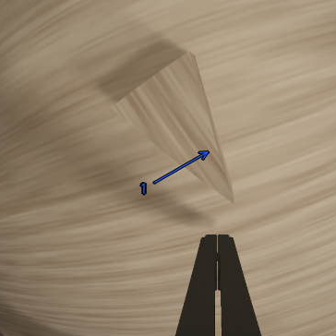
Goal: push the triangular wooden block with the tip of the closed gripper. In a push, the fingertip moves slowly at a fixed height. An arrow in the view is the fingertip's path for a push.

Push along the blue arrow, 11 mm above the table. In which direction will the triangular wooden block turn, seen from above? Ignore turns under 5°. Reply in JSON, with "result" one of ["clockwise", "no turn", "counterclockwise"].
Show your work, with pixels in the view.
The push goes from (154, 182) to (207, 152).
In the view, it goes mostly right.
The center of mass is at (181, 118).
The push's line passes below the center of mass.
Pushing right, below the center of mass, turns it counterclockwise.
Answer: {"result": "counterclockwise"}
